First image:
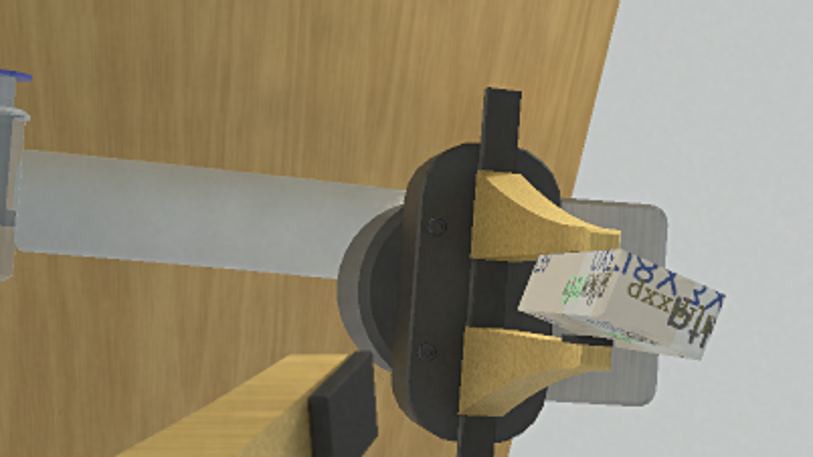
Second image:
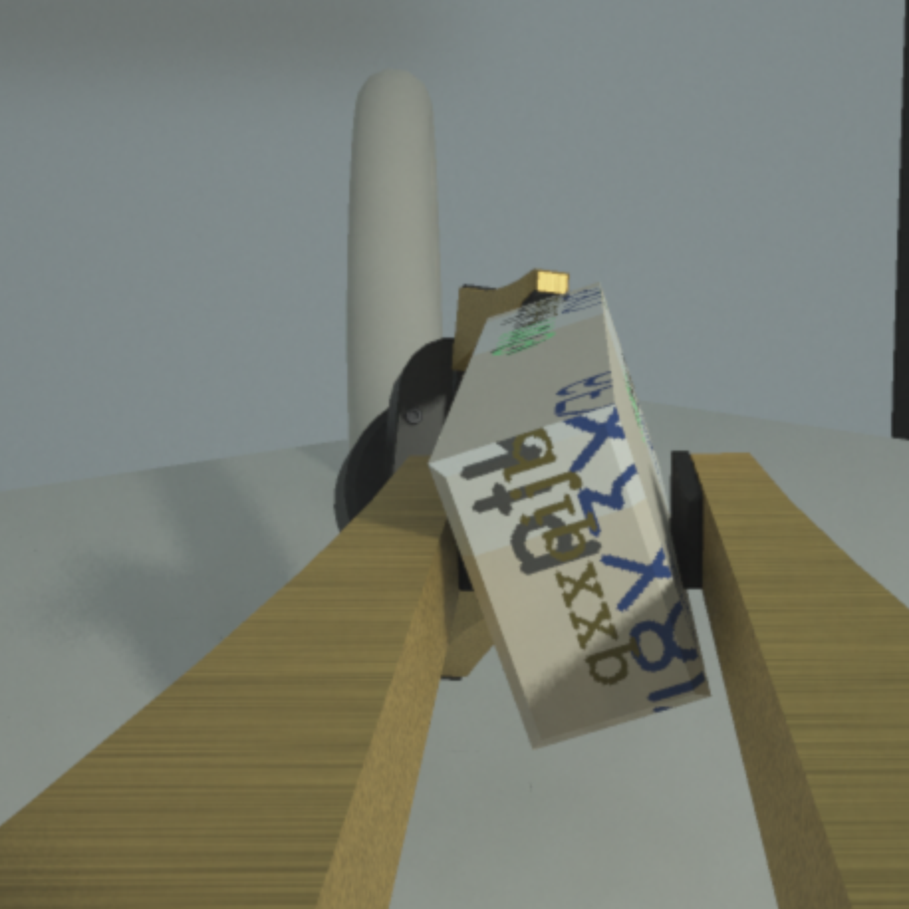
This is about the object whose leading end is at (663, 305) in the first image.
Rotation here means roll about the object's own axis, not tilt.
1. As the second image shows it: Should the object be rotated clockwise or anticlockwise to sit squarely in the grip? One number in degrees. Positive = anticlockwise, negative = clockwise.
-18
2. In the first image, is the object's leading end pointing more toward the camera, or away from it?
toward
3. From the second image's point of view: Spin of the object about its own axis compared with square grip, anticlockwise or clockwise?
anticlockwise
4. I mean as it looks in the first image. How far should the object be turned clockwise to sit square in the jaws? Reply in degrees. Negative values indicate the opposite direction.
-18
